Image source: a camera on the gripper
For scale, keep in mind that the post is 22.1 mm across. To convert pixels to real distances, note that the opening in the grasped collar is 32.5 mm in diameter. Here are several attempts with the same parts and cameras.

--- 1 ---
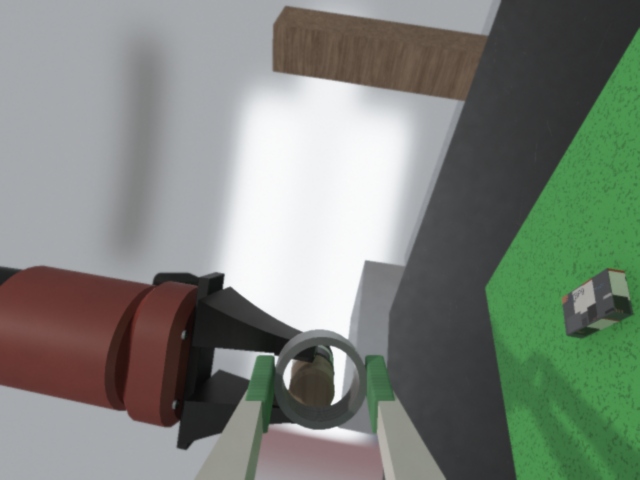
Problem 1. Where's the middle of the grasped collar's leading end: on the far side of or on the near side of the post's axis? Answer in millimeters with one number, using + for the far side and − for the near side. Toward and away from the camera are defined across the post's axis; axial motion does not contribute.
-12
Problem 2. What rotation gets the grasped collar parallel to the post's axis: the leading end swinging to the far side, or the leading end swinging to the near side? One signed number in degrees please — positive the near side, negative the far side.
+1
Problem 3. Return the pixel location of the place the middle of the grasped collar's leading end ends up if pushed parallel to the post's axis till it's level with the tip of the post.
[318, 368]
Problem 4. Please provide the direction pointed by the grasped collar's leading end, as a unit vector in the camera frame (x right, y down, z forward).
[-0.07, -0.02, 1.00]

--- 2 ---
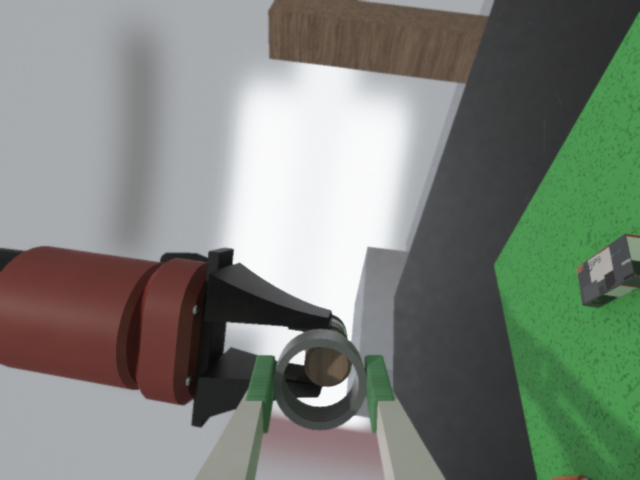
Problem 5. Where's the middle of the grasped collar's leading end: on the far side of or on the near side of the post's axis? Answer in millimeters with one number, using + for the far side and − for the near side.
+3
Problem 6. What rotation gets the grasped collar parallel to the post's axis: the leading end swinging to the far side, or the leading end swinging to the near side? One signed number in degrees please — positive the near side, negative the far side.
0
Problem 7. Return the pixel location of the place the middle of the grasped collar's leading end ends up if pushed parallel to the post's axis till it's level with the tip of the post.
[319, 371]
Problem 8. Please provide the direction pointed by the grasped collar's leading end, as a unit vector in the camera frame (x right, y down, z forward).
[0.00, -0.07, 1.00]

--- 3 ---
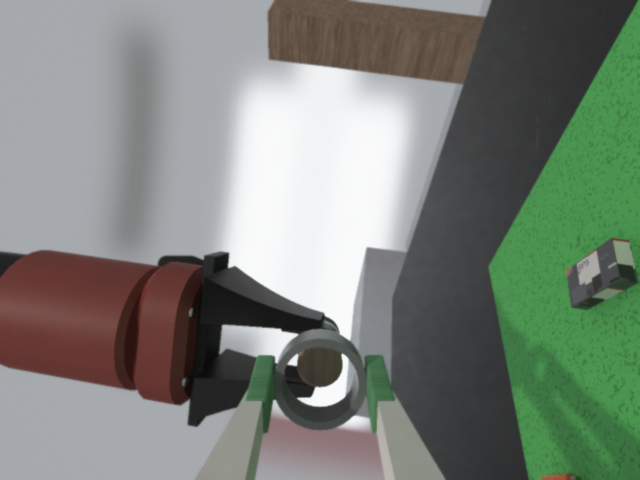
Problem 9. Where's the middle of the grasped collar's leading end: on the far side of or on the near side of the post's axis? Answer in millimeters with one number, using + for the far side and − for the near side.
0
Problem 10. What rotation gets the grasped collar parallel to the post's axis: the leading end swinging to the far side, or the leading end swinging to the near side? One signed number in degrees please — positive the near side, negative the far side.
0
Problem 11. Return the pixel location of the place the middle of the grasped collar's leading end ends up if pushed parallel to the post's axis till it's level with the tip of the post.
[319, 366]
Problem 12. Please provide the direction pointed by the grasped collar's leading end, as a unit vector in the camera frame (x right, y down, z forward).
[0.00, -0.07, 1.00]

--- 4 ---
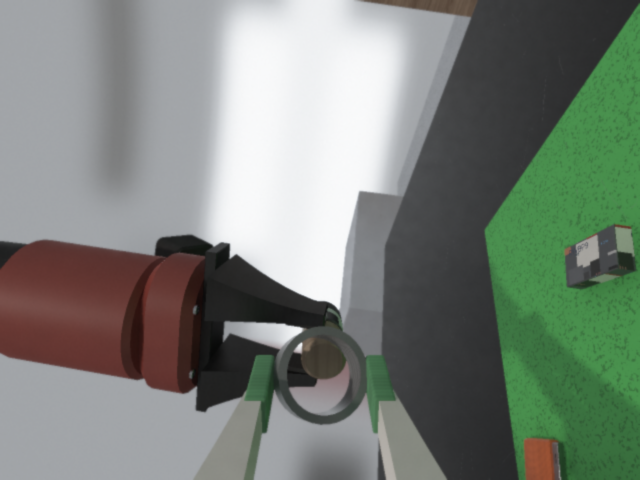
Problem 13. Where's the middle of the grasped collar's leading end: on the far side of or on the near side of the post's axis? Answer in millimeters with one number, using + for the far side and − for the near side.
0
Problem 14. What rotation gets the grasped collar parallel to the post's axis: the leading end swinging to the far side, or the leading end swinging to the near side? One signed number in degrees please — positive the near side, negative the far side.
+30
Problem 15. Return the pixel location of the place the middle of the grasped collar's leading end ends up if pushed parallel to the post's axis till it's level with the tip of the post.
[315, 360]
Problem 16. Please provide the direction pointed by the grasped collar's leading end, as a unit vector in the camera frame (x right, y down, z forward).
[-0.27, 0.31, 0.91]

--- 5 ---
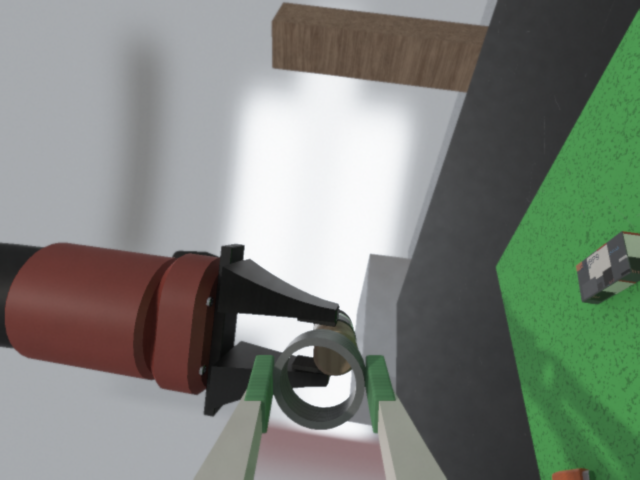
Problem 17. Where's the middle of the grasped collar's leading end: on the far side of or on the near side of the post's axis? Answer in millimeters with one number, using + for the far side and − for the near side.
+5
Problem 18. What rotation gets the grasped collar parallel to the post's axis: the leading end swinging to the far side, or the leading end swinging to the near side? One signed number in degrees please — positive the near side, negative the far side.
0
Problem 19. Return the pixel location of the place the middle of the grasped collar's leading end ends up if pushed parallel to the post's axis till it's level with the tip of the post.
[322, 365]
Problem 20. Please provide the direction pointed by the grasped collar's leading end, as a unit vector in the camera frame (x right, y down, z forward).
[0.14, -0.04, 0.99]
